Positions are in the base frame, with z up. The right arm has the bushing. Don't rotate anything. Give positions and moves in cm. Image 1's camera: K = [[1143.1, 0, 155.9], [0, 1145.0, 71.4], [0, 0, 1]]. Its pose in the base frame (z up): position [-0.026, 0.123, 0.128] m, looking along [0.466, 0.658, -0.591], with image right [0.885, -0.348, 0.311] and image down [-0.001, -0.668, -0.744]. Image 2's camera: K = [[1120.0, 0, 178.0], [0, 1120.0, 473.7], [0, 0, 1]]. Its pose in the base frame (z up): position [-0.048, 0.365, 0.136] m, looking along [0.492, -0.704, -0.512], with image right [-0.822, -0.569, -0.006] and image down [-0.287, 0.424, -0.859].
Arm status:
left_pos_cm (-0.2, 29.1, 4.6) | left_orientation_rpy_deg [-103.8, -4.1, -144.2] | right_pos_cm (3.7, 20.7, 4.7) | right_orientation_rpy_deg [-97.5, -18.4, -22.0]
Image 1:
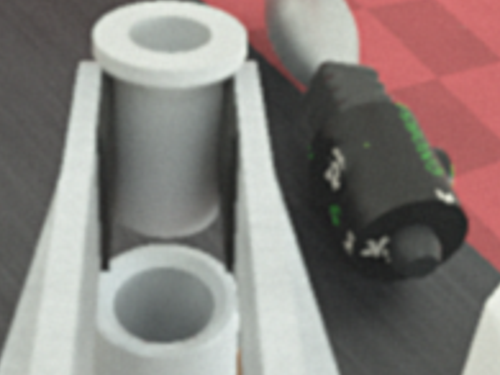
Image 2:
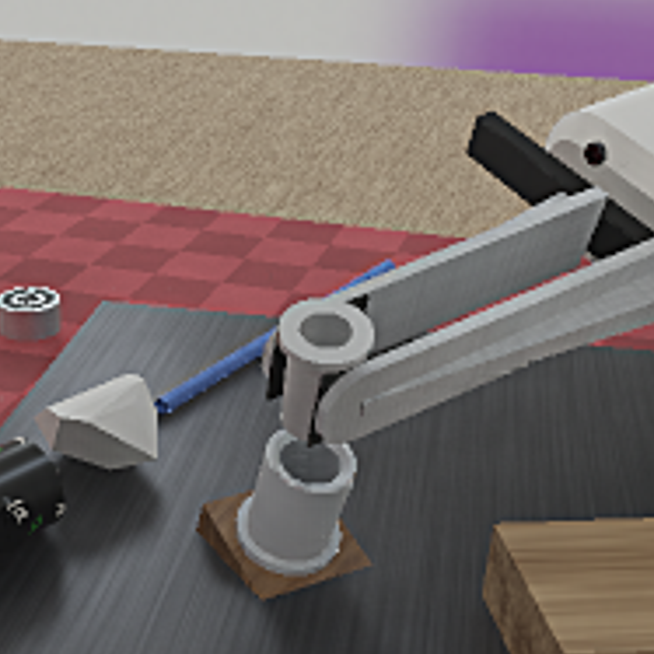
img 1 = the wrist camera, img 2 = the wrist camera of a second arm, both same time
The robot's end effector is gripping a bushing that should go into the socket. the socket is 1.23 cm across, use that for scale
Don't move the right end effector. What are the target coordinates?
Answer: (3.7, 20.7, 4.7)

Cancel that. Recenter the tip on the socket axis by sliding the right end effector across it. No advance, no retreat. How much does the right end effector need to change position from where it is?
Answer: (-0.1, -0.3, 0.0)
